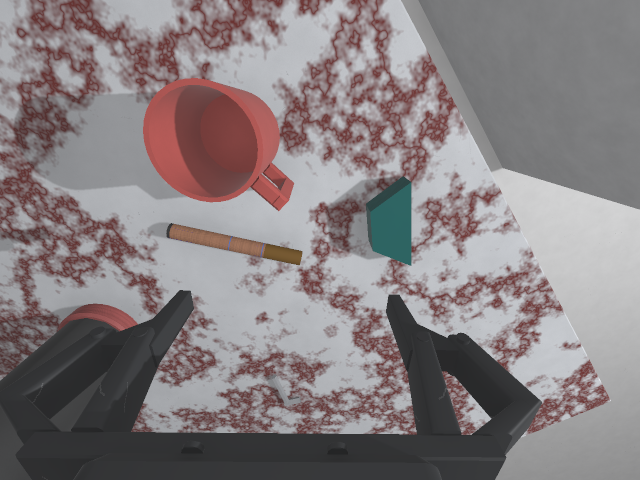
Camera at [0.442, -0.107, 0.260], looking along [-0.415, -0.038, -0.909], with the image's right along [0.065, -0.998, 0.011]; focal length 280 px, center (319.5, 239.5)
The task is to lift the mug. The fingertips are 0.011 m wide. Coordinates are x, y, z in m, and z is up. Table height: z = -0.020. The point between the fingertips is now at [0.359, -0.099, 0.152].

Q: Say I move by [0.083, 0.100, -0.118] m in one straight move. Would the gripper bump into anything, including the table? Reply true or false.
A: true

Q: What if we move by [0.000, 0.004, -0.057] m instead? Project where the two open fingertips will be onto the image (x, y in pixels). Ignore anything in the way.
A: [220, 246] and [360, 249]

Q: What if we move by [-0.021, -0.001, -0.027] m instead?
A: [217, 300] and [372, 303]

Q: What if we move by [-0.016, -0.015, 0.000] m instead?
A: [227, 327] and [411, 330]

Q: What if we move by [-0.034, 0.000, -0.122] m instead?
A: [250, 248] and [350, 251]

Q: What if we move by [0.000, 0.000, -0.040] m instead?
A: [219, 259] and [372, 262]

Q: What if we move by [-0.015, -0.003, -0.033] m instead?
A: [222, 287] and [375, 290]

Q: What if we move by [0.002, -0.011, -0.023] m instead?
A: [229, 272] and [397, 275]

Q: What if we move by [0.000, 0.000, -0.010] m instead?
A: [200, 287] and [382, 291]
